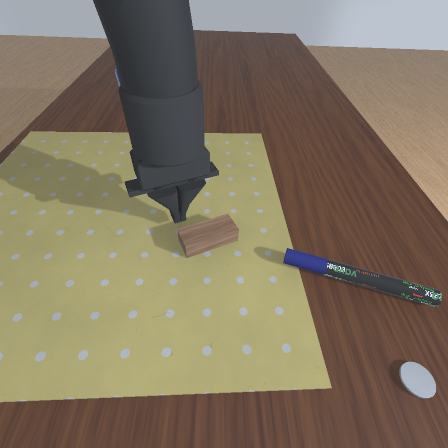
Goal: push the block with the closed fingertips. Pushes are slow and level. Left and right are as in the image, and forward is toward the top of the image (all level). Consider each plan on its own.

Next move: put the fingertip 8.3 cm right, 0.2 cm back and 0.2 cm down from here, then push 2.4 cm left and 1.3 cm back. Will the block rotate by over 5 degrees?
No

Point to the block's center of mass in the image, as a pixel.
[208, 235]

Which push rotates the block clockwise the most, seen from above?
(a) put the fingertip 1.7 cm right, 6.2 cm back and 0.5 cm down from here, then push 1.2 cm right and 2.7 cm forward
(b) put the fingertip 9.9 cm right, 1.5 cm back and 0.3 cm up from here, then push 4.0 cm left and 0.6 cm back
(a)

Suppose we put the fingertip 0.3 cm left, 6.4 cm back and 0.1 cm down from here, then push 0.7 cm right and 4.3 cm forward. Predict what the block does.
It slides, and turns clockwise by about 20° (seen from above).

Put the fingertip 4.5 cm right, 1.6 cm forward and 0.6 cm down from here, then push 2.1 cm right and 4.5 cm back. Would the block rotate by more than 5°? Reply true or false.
true

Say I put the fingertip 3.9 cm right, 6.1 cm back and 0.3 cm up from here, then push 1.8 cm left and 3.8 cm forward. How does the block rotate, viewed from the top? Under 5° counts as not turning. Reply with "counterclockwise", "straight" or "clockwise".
clockwise

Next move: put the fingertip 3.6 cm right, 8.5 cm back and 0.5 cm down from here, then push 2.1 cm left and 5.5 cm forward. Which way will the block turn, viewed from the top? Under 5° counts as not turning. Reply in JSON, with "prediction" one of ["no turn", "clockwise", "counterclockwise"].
{"prediction": "clockwise"}

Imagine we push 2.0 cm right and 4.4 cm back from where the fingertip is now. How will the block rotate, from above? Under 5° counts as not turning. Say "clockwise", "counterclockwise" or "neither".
counterclockwise

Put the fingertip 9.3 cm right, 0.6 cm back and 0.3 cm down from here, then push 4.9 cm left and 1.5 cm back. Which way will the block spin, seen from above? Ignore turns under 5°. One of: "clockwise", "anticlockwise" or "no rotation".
no rotation
